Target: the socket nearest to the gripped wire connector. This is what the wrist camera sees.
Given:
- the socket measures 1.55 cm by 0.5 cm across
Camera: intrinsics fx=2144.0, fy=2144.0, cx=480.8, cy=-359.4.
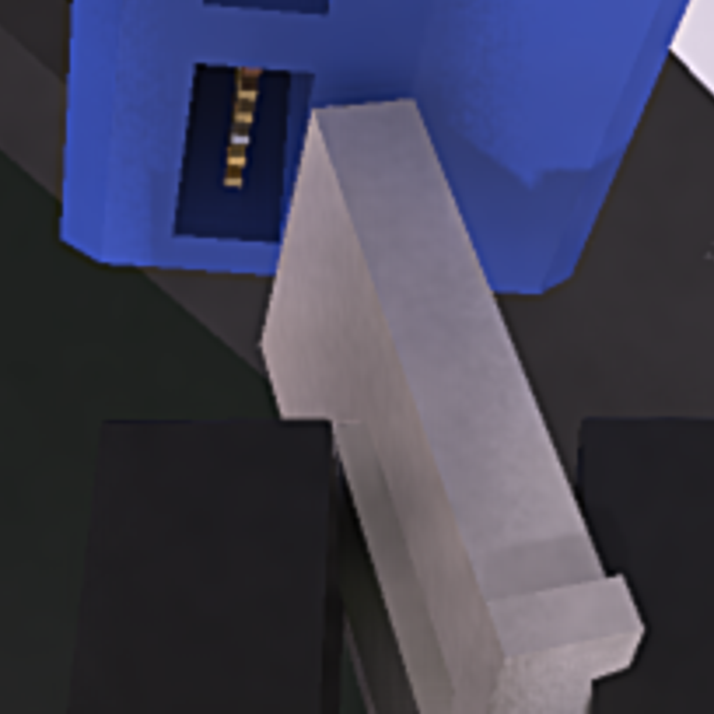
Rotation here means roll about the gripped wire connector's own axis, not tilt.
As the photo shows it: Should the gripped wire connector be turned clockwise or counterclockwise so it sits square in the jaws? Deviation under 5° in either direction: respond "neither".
Counterclockwise

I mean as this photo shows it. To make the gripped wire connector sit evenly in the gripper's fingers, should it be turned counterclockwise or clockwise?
Counterclockwise

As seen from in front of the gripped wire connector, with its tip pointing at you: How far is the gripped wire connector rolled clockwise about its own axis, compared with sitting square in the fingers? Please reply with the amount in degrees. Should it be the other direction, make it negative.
-12

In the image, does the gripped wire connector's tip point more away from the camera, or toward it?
Away

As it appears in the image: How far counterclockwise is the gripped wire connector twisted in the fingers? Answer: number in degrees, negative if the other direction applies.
-12
